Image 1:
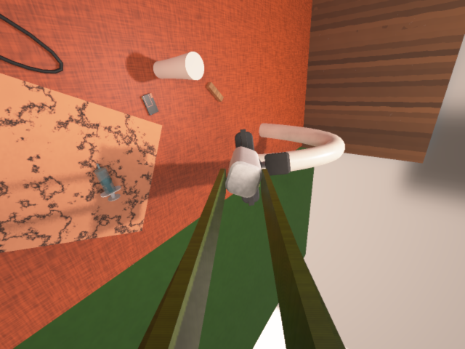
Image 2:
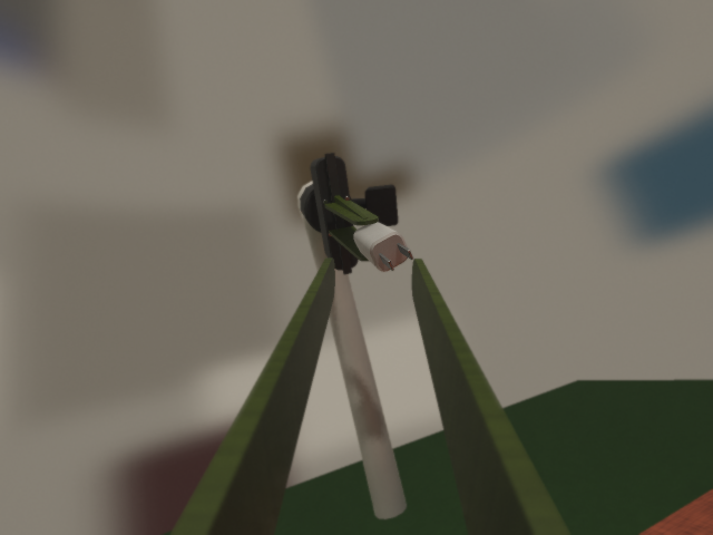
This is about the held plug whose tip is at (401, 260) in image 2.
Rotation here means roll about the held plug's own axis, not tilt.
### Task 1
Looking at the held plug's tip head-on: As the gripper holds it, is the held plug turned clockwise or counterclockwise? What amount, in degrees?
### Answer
18.7 deg counterclockwise

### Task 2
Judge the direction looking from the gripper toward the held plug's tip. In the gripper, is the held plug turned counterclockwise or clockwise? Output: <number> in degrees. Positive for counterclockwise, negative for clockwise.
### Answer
-18.7

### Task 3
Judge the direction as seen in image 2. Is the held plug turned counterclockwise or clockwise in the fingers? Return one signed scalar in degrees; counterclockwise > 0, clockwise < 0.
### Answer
18.7

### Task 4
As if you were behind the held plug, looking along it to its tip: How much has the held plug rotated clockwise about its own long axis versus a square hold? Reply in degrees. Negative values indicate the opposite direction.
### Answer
18.7
